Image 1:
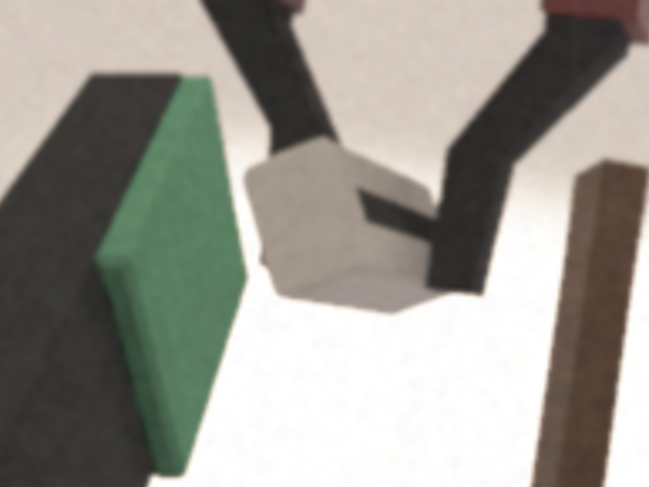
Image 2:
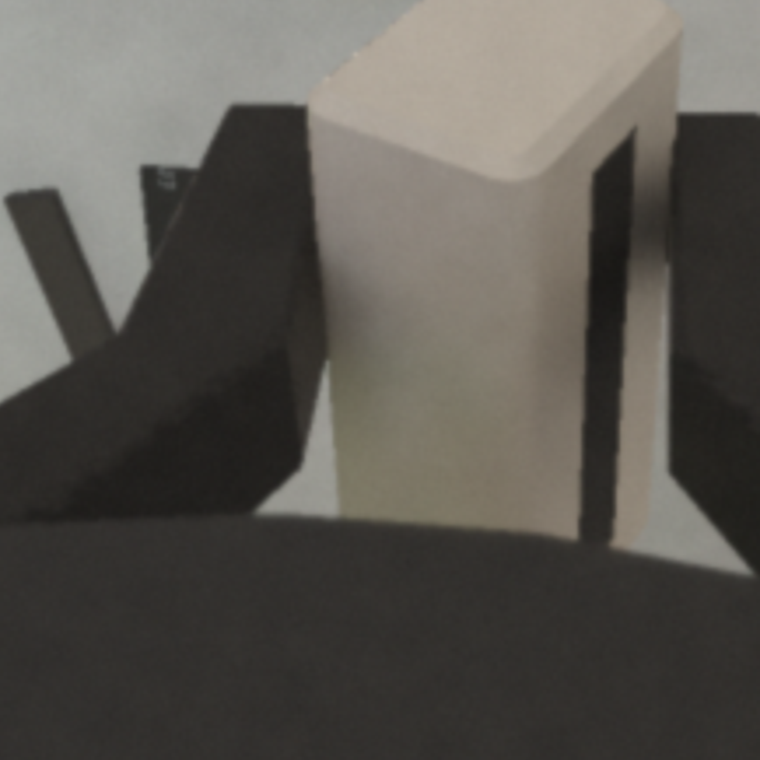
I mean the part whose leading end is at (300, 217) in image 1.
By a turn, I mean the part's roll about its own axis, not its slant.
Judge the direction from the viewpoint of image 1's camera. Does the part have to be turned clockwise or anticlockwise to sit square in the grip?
Clockwise
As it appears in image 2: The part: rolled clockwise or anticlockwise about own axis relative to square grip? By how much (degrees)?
Clockwise, 26 degrees
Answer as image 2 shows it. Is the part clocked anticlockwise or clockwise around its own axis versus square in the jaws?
Clockwise
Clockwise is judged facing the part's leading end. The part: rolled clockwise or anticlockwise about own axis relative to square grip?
Anticlockwise
